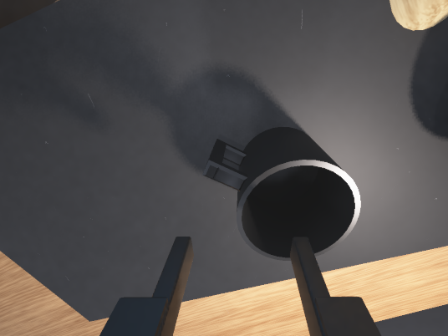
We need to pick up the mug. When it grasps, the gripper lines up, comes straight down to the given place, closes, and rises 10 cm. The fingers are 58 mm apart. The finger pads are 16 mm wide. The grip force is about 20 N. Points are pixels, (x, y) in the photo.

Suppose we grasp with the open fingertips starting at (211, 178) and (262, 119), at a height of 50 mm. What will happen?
It's held firmly, and lifts cleanly.
